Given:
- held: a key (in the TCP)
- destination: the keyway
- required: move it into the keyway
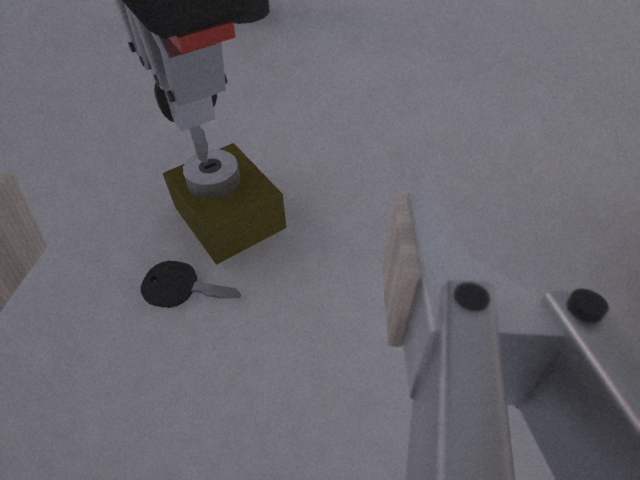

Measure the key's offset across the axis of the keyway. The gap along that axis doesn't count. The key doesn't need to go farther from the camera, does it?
Yes, it does.
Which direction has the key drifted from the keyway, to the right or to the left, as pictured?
It has drifted to the left.
